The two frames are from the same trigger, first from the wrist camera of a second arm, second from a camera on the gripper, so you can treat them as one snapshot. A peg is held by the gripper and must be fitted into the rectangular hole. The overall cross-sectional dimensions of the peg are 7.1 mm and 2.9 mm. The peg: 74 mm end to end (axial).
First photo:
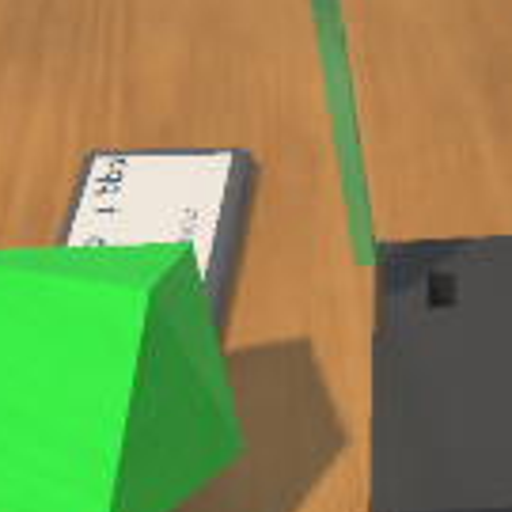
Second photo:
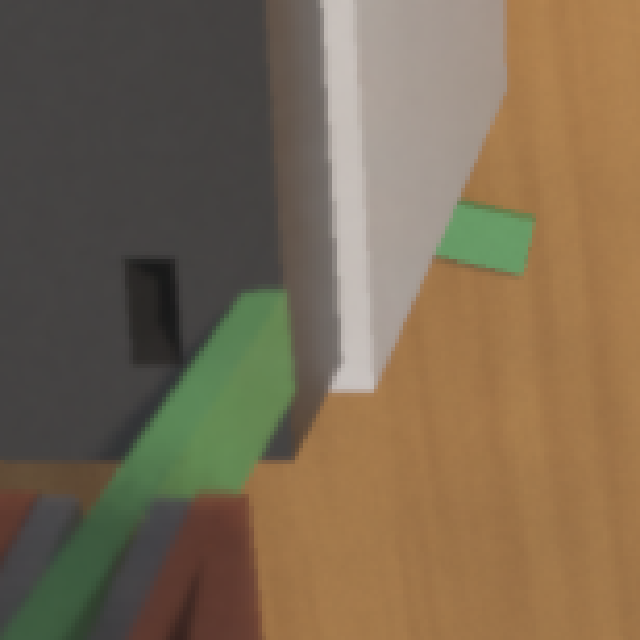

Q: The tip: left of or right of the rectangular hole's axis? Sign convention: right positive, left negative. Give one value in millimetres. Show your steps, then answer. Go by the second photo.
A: Tip at (269, 342), rectangular hole at (152, 313)
Gap along the axis ≈ 8.0 mm
Pushed straight in, it lands at (290, 306)
Its miss has a component of 138.8 px right
Scale that way ≈ 14.06 px/mm
Offset = 138.8 / 14.06 = 9.9 mm
Final answer: +9.9
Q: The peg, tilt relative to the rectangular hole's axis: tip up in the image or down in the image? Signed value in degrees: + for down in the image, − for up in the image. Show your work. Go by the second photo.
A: Tip at (269, 342)
30 mm back along its center line: (179, 489)
If it were straight, that would be at (168, 513)
The difference has a component of 23.9 px up in the image
At about 16.56 px/mm, that's 23.9 / 16.56 = 1.4 mm
Its rear end leans asin(1.4 / 30) = 3° that way, so its tip points down in the image
Final answer: +3
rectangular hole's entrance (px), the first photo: (441, 288)
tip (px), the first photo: (364, 248)
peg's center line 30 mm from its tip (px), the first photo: (333, 54)
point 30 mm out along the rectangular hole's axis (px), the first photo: (426, 98)
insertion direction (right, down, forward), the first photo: [0.04, 0.67, 0.74]
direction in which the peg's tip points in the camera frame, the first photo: [0.06, 0.64, 0.77]
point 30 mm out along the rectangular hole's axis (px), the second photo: (33, 469)
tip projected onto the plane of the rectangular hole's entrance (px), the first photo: (370, 295)
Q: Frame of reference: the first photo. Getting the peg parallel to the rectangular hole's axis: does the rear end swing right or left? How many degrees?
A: right, 2°
